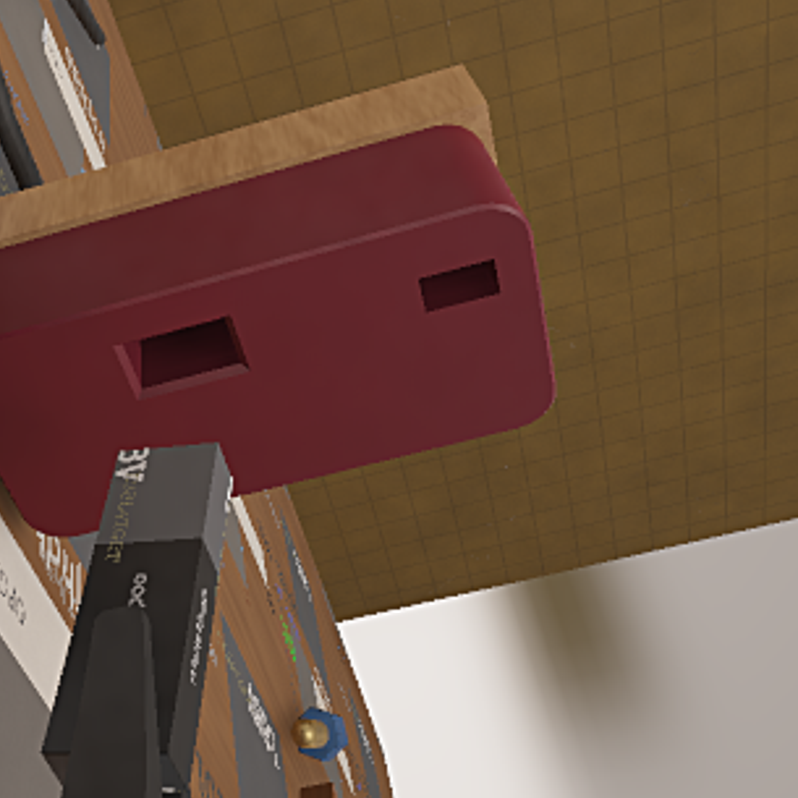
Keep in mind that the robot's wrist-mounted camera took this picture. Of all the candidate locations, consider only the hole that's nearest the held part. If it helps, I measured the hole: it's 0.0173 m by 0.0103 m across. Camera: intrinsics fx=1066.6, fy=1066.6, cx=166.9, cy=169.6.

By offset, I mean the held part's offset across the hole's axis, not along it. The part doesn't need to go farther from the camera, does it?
Yes, it does.

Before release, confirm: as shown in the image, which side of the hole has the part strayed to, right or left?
Left

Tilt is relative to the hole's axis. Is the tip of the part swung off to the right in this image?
Yes.

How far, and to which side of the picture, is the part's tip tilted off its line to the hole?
12° to the right

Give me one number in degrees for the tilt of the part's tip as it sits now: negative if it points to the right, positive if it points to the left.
-12°
